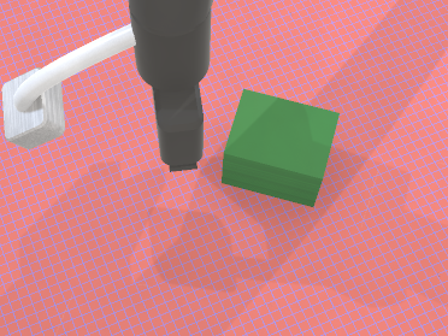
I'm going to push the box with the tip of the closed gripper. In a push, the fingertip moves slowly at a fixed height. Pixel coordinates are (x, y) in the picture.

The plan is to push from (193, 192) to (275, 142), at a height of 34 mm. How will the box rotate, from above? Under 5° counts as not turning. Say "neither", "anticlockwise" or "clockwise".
clockwise
